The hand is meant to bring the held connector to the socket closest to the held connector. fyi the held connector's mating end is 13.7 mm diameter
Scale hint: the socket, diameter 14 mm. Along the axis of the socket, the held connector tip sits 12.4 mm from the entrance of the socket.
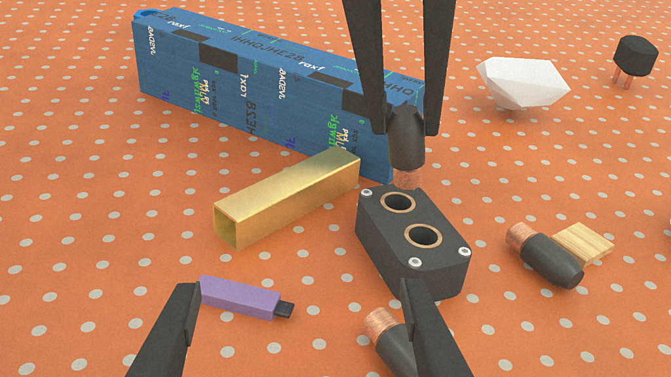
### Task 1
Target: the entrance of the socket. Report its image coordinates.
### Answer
[397, 202]

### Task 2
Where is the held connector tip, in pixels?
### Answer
[407, 185]

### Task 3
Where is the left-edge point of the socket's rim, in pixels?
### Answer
[384, 199]

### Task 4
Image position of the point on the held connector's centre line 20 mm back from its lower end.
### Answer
[406, 150]

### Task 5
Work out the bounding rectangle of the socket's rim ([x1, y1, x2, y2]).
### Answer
[384, 194, 411, 210]

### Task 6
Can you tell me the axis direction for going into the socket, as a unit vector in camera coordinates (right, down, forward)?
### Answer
[-0.08, 0.82, 0.57]

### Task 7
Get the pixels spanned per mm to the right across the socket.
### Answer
2.0

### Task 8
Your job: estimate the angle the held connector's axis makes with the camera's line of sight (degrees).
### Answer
55

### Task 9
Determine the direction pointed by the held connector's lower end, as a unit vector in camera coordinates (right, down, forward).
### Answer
[0.10, 0.82, 0.57]

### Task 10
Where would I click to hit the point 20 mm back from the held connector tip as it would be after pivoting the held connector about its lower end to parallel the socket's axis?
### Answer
[414, 150]

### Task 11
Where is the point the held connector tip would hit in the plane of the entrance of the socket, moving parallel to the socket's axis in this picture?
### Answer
[404, 205]

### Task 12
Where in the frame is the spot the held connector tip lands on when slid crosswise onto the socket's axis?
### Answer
[401, 182]

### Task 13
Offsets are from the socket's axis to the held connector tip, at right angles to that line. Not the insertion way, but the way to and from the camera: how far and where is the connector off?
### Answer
1.7 mm too close to the camera

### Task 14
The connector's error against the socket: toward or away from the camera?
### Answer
Toward

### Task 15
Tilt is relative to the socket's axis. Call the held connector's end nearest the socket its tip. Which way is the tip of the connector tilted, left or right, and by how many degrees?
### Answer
Right, 10 degrees

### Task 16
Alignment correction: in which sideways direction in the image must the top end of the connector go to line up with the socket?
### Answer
Right
